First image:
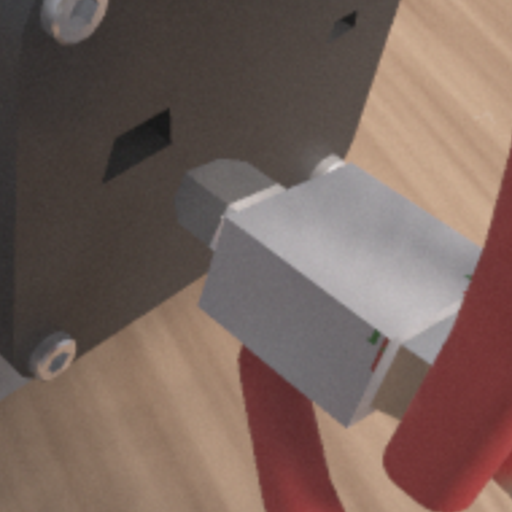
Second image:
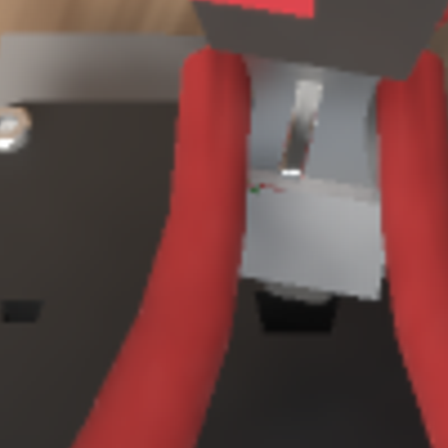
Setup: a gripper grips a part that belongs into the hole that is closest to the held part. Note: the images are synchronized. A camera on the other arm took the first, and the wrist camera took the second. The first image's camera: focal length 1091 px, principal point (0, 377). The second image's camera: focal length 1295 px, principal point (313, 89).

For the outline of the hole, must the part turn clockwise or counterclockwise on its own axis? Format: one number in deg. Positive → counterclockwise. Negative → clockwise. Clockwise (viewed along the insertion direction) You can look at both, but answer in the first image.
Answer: 10

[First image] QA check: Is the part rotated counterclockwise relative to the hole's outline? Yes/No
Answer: No

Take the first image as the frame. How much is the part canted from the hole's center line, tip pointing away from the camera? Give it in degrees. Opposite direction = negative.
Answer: 3

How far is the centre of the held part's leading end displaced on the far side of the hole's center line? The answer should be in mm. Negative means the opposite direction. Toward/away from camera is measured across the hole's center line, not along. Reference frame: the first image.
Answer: -1.4

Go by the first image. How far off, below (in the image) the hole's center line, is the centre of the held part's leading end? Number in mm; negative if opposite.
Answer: -0.8

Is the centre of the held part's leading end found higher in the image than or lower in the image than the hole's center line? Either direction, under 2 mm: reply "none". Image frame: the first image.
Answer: none

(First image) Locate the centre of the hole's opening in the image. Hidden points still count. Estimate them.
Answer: (139, 143)

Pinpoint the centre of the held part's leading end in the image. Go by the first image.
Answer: (199, 178)

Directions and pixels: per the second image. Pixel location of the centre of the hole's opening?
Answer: (297, 313)

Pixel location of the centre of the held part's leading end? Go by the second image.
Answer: (299, 286)

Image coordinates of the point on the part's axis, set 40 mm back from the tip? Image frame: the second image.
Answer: (315, 71)

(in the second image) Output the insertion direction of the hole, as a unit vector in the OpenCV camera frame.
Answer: [-0.01, 0.63, 0.78]

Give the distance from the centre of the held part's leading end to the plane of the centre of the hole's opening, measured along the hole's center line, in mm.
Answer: 8.8 mm

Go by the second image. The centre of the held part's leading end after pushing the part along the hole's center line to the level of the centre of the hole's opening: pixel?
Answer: (299, 325)

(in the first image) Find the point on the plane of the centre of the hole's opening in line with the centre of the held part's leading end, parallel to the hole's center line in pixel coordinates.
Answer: (139, 133)

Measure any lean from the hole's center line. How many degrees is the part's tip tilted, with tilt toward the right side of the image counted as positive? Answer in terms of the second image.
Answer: -2°

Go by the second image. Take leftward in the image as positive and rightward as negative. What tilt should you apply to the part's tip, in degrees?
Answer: -2°
